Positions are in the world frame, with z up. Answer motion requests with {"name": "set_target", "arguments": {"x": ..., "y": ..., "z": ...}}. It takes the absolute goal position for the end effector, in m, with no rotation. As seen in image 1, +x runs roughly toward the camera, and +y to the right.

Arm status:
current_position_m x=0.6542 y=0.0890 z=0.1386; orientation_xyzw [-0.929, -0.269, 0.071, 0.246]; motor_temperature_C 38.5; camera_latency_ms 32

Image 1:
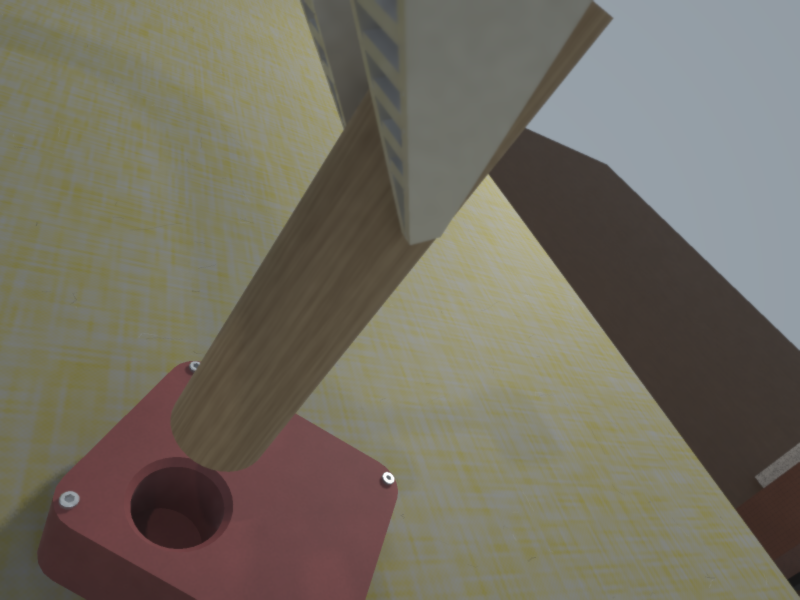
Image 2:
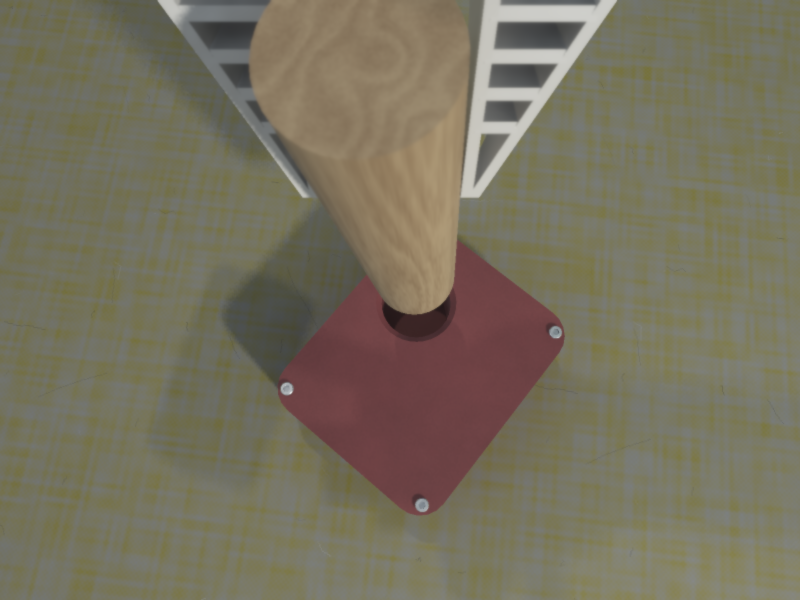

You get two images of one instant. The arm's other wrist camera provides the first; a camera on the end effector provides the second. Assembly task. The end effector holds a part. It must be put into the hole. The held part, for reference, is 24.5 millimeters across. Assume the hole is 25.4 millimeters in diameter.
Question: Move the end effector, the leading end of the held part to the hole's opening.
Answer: {"name": "set_target", "arguments": {"x": 0.6529, "y": 0.0882, "z": 0.1032}}

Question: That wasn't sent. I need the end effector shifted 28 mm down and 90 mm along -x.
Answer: {"name": "set_target", "arguments": {"x": 0.5642, "y": 0.0890, "z": 0.1106}}

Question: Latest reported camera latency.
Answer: 32 ms
